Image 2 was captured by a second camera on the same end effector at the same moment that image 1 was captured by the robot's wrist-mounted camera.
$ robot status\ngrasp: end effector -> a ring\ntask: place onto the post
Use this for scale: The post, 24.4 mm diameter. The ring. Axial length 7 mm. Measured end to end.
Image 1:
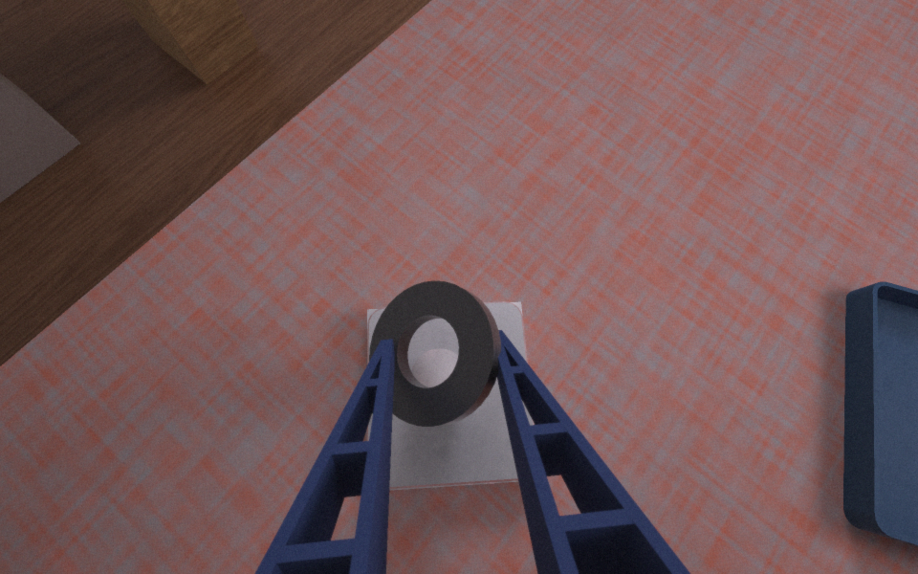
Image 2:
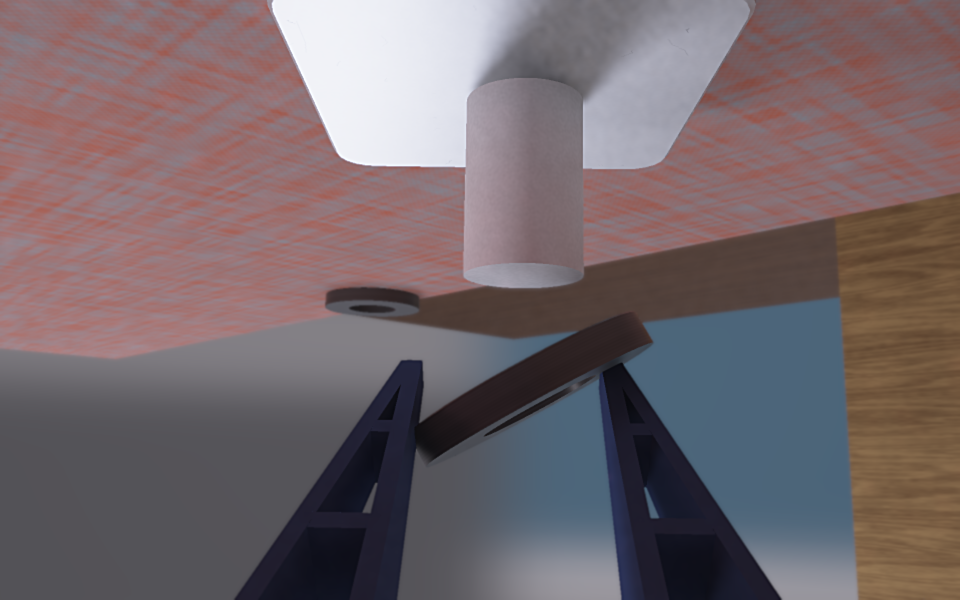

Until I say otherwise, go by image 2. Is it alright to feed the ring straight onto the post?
Not yet. Swing the ring's rear end 29° left, pivoting on its leading end. Move the ring 7.4 mm to the near side. Then slide it straight on.
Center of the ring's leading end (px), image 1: x=436, y=352
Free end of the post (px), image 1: x=439, y=377
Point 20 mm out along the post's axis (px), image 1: x=438, y=372
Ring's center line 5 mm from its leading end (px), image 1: x=430, y=351
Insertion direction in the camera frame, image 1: [-0.03, 0.31, 0.95]
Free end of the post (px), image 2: x=523, y=276
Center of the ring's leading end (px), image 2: x=522, y=374
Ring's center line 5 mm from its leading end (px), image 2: x=534, y=395
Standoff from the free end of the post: 19.2 mm
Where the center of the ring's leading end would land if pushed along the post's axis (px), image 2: x=523, y=283
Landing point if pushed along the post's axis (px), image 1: x=437, y=359
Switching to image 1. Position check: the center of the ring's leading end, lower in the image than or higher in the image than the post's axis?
Higher
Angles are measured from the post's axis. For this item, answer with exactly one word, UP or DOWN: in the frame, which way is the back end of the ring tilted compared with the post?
DOWN
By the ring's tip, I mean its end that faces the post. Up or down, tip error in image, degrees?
Up 3°
